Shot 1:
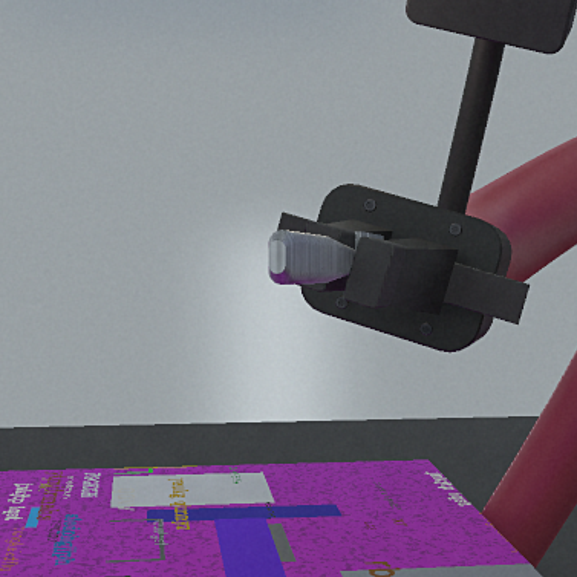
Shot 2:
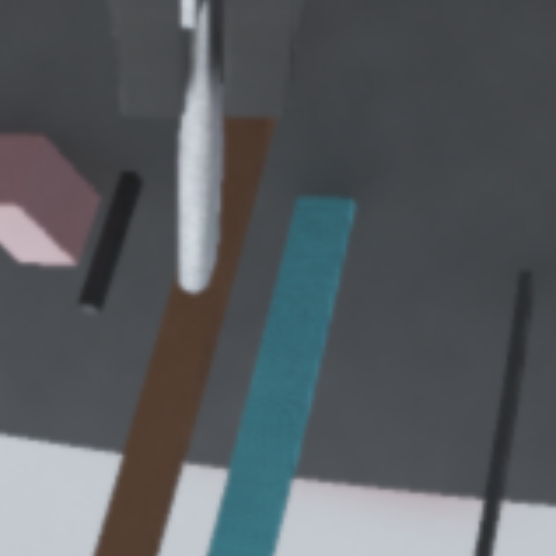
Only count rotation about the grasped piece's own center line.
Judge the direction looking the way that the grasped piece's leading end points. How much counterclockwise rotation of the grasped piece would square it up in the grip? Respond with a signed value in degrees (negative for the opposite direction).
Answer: 16
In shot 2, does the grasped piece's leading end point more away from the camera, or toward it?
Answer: away
